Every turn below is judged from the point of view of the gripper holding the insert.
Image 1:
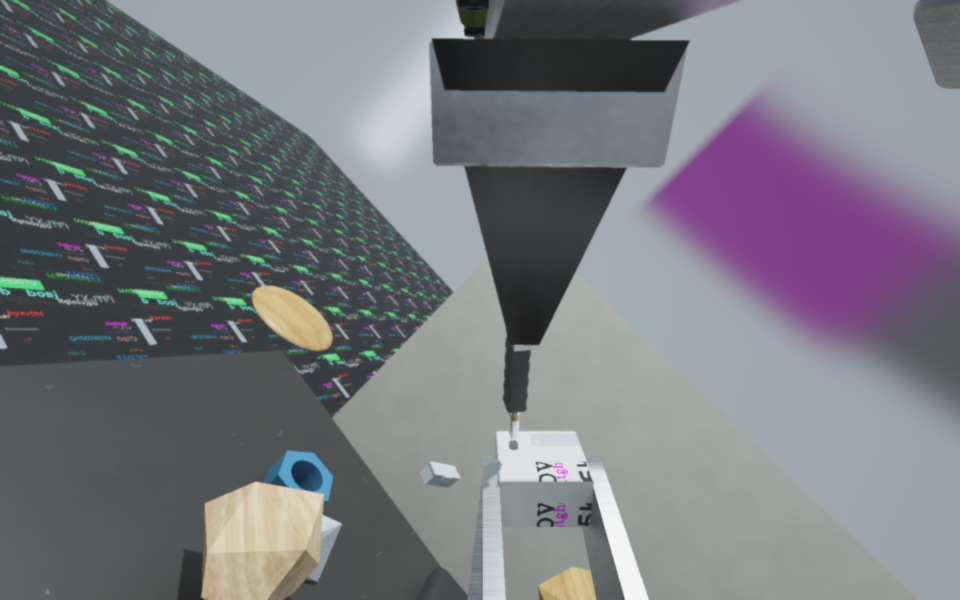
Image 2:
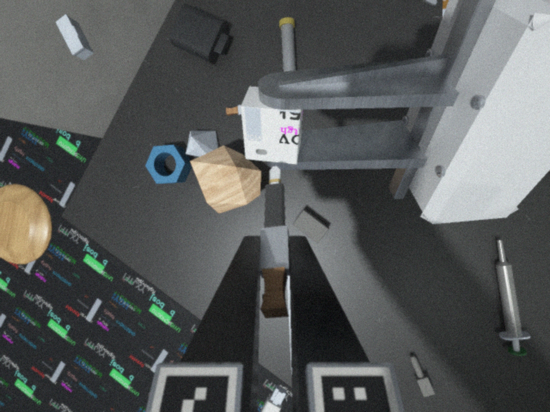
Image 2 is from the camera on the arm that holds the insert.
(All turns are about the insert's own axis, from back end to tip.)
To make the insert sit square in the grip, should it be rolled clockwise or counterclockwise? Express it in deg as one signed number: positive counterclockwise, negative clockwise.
-10
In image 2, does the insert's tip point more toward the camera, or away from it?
away
